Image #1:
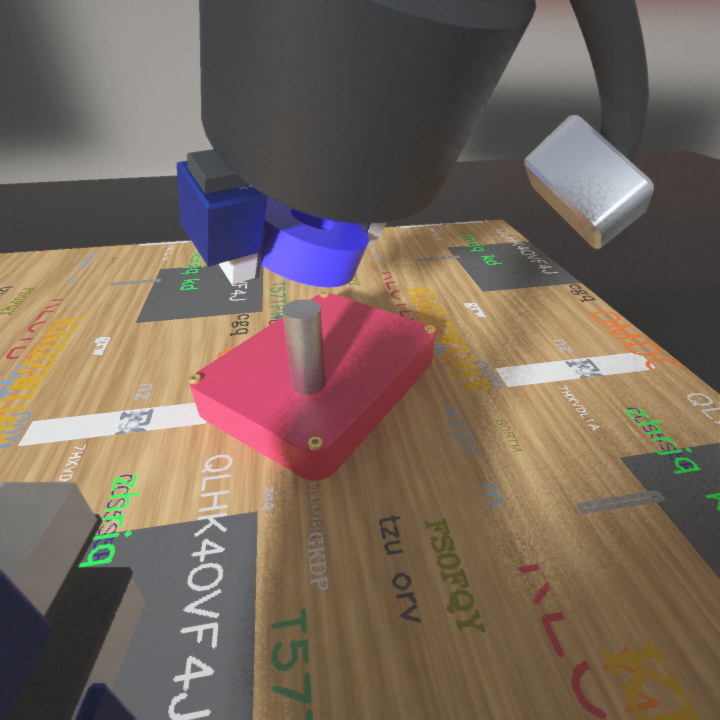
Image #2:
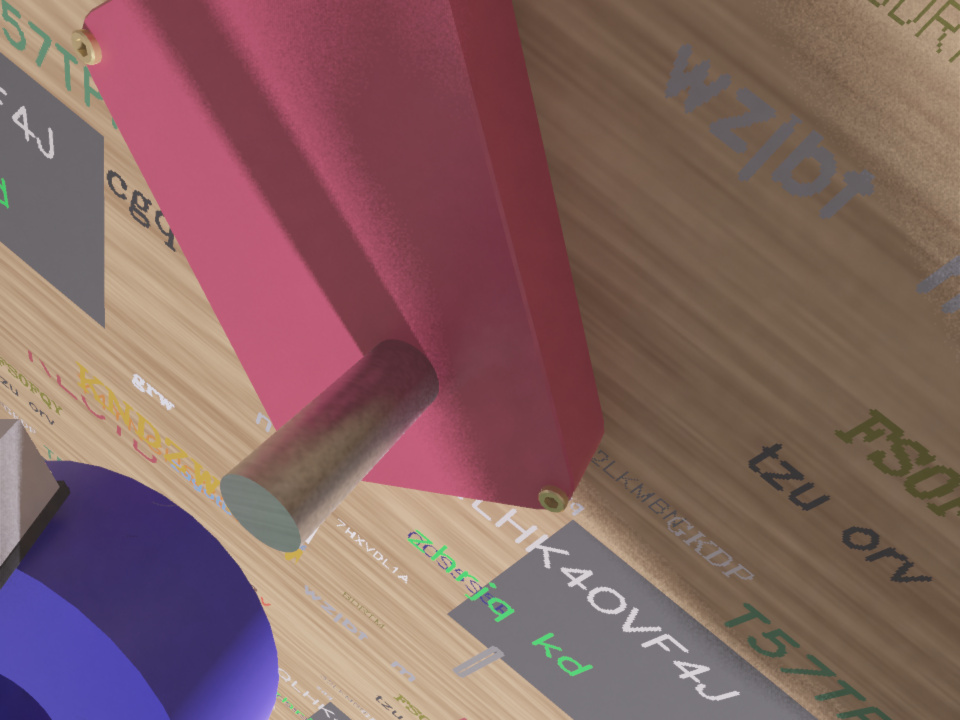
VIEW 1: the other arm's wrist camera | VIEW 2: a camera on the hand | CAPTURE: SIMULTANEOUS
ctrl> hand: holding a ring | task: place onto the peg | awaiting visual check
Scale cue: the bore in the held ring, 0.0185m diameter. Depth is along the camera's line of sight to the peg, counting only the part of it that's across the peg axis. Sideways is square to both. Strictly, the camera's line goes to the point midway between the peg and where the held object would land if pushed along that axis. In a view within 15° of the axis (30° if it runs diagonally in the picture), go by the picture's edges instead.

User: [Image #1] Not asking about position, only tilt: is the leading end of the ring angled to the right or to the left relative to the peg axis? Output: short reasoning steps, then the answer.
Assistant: Leading end at (300, 254)
10 mm back along its center line: (307, 233)
If it were straight, that would be at (298, 232)
The difference has a component of 8.9 px to the right
At about 2.4 px/mm, that's 8.9 / 2.4 = 3.7 mm
Its back end leans asin(3.7 / 10) = 22° that way, so its leading end points to the left
Answer: Left
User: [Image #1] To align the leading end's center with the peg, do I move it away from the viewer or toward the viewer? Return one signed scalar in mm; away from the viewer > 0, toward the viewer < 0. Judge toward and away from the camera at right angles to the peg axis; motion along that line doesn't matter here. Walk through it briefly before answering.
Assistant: Image #1: leading end at (300, 254), peg at (301, 308)
Image #2: leading end at (115, 623), peg at (259, 514)
Let g be the gap along the axis, d the offset away from image #1's camera, and s the offset to the right in image #1
s ≈ 1.8 mm
In image #1 it looks 23.1 mm out along the axis: 0.87 g + 0.5 d = 23.1
In image #2 it looks -3.1 mm across the axis (down is positive): -0.99 d - 0.16 s = -3.1
Solving: g = 24.9 mm, d = 2.8 mm
Answer: -2.8
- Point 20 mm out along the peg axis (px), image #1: (297, 268)
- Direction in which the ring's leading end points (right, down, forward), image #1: [-0.37, 0.75, 0.55]
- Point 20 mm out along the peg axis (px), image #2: (160, 610)
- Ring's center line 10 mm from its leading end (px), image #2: (51, 680)
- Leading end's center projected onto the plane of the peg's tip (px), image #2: (248, 499)
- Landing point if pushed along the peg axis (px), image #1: (305, 305)
